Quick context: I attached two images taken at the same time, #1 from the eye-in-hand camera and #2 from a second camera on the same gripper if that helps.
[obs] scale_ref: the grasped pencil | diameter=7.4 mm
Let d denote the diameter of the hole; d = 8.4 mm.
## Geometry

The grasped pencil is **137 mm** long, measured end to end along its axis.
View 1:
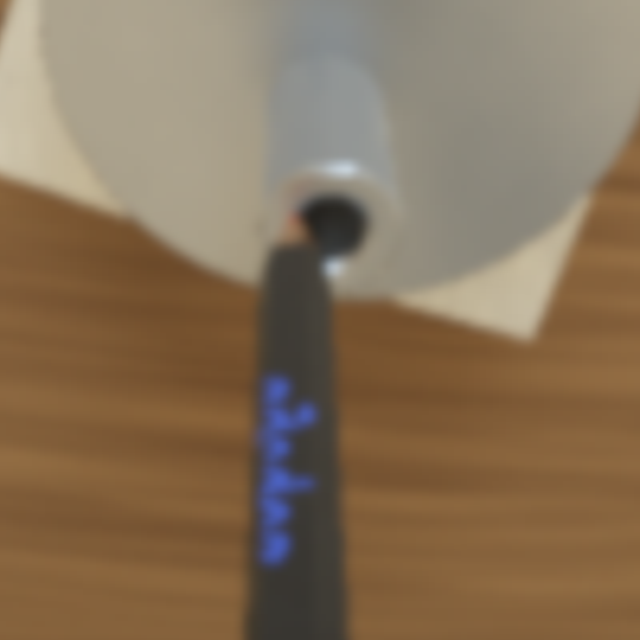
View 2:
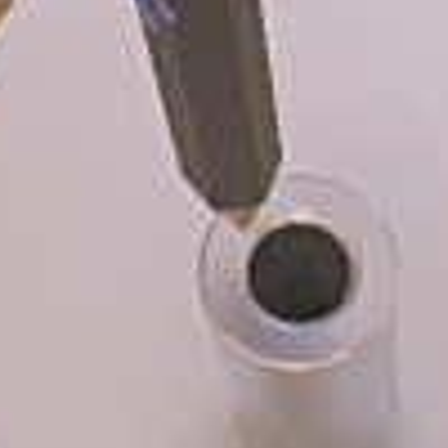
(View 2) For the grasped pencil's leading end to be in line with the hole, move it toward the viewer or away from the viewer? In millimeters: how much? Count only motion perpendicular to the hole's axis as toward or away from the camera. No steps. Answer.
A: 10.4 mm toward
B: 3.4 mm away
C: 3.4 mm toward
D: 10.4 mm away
C
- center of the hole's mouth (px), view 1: (331, 231)
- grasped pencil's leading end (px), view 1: (294, 217)
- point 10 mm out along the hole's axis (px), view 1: (332, 265)
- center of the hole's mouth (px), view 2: (298, 270)
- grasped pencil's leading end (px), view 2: (244, 226)
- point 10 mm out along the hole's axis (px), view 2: (293, 234)
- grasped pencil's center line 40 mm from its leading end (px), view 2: (207, 46)
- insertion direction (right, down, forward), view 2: [0.00, 0.20, 0.98]
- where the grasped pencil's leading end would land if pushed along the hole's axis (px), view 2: (246, 236)
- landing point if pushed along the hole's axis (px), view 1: (294, 209)
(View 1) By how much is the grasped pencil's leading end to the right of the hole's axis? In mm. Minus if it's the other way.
-4.0
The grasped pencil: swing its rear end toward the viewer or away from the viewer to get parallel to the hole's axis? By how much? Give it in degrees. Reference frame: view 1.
0°
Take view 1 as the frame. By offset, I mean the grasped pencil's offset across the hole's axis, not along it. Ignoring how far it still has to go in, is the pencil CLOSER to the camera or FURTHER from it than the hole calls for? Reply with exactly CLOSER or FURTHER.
CLOSER
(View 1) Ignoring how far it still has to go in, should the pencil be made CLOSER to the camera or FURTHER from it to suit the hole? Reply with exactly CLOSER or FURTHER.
FURTHER
